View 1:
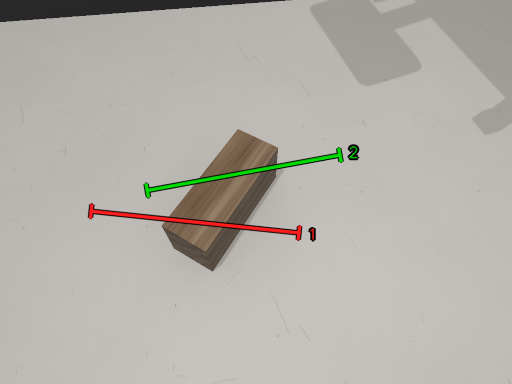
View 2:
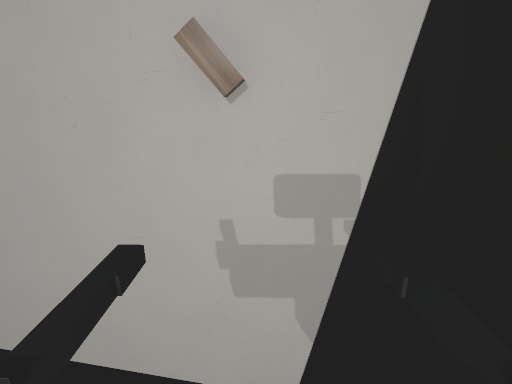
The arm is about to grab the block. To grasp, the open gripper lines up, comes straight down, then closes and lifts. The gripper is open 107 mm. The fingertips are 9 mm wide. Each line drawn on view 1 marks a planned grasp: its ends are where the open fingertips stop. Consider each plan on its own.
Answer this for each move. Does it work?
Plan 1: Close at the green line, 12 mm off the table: Yes.
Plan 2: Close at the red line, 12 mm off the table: Yes.
